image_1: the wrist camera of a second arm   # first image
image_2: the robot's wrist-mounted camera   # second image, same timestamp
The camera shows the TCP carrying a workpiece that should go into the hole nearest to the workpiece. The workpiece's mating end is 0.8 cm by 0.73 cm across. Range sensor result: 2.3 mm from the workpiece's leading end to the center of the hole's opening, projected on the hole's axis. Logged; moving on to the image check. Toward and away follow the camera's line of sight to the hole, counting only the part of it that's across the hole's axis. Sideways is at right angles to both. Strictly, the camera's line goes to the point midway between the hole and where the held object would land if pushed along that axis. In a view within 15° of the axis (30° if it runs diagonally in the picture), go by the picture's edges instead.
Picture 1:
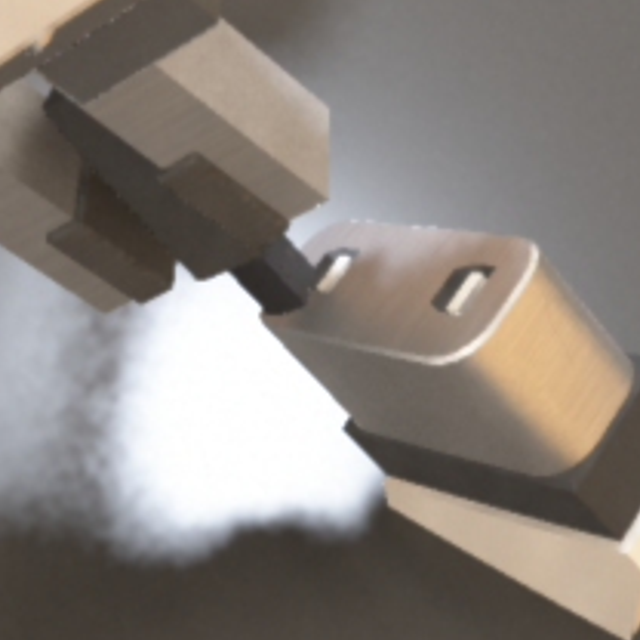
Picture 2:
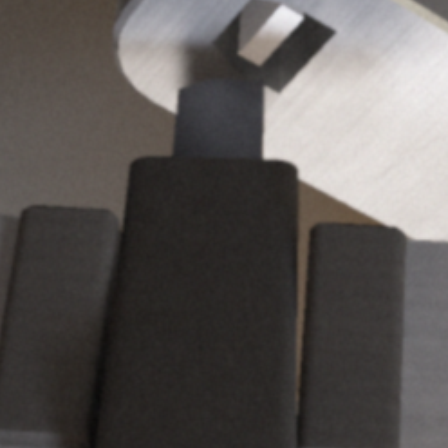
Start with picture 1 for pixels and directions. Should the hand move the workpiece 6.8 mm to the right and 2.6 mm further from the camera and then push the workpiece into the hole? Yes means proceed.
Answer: No. Turn the workpiece 34 deg clockwise, as seen from its back end. Then make that move, and slide it straight in.
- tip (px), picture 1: (292, 295)
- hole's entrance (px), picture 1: (329, 269)
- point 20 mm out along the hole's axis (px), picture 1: (248, 177)
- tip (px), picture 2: (221, 112)
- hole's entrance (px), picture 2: (270, 42)
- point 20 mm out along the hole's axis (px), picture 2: (264, 210)
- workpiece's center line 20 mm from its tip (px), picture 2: (211, 285)
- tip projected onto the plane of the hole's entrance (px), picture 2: (222, 95)
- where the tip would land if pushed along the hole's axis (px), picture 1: (301, 305)

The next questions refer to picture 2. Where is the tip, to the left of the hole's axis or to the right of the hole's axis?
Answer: left
